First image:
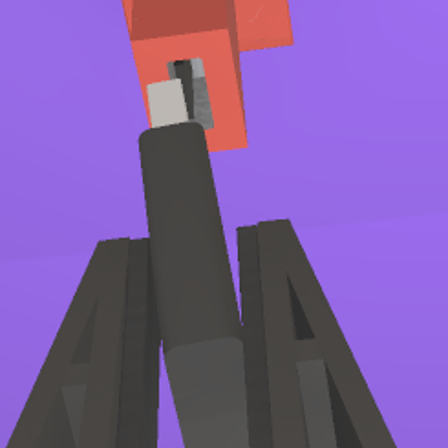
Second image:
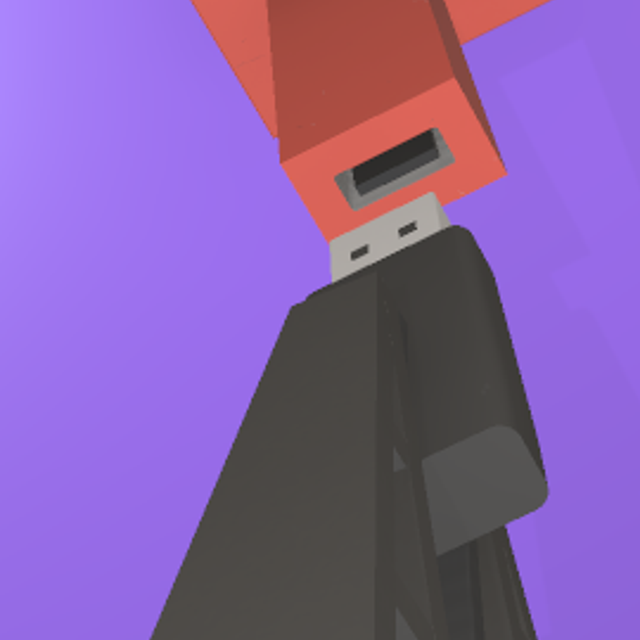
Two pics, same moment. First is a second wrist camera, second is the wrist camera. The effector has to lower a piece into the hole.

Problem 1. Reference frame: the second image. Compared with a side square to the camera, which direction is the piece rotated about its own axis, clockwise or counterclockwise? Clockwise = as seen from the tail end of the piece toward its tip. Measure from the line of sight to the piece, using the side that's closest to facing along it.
Counterclockwise

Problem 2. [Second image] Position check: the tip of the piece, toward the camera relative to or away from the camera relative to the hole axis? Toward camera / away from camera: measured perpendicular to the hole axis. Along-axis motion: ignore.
Away

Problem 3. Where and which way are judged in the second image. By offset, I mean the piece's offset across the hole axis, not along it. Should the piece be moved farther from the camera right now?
No

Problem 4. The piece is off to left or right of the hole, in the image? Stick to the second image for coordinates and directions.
Left

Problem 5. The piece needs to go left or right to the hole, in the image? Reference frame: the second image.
Right

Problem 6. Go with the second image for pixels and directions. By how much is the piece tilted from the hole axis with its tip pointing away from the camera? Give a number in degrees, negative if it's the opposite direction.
5

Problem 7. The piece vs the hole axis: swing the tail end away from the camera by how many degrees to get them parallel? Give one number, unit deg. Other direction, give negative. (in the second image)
5

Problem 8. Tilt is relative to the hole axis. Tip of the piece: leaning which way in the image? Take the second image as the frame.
Right

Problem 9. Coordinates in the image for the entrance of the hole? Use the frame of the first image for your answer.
[190, 95]

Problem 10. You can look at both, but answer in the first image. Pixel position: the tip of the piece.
[170, 116]

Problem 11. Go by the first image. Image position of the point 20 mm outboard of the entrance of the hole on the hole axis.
[194, 198]

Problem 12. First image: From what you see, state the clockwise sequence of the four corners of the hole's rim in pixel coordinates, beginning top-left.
[166, 62], [201, 57], [214, 128], [180, 132]

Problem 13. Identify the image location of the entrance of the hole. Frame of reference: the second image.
[394, 169]

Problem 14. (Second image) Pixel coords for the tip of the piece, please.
[390, 233]

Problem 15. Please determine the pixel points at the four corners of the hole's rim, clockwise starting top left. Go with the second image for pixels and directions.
[332, 177], [436, 125], [456, 161], [353, 212]

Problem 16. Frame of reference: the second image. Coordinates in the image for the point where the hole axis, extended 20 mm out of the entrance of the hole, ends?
[418, 274]

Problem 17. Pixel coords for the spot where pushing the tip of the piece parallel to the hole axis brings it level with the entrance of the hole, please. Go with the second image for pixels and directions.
[383, 197]

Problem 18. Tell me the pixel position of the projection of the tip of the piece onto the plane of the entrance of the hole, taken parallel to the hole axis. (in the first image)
[170, 83]

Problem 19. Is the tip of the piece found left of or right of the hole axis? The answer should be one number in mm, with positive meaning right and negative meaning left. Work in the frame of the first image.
-2.8

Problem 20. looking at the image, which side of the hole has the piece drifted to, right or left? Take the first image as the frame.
left
